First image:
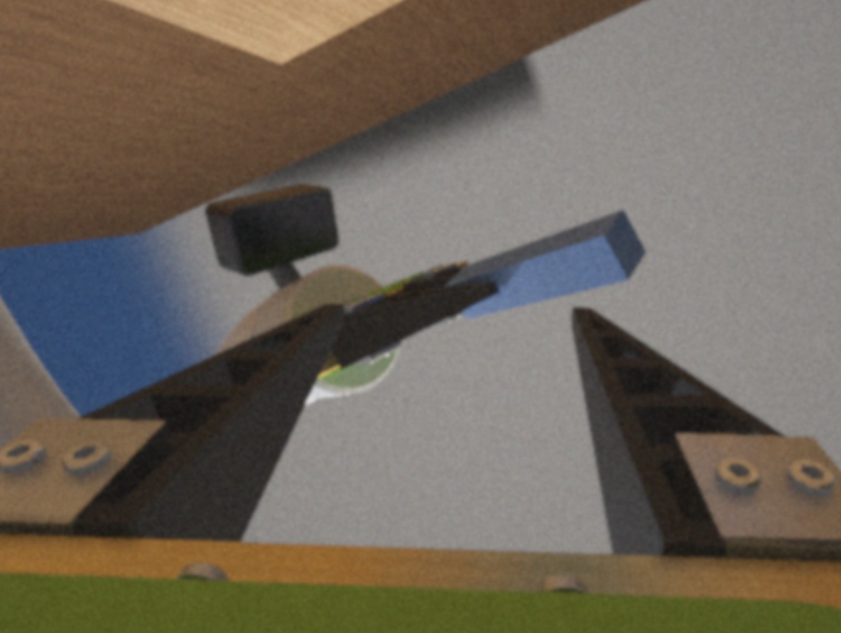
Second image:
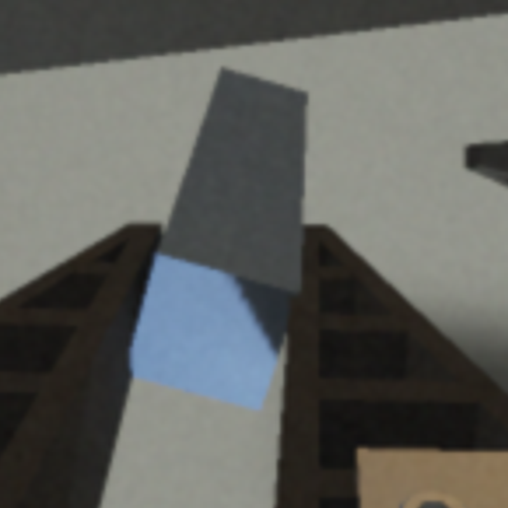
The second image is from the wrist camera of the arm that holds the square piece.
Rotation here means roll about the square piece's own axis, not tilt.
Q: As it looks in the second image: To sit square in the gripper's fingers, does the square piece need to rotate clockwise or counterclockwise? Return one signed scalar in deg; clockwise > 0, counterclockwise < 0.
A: -16
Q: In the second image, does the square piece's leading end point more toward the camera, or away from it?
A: Away
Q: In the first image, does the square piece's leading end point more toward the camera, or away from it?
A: Toward
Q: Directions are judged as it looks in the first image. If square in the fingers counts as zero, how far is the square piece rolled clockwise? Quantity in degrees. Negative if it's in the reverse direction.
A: -16
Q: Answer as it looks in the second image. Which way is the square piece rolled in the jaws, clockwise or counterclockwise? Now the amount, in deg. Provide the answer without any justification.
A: 16° clockwise
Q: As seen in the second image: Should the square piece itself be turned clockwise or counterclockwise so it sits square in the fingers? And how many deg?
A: 16° counterclockwise
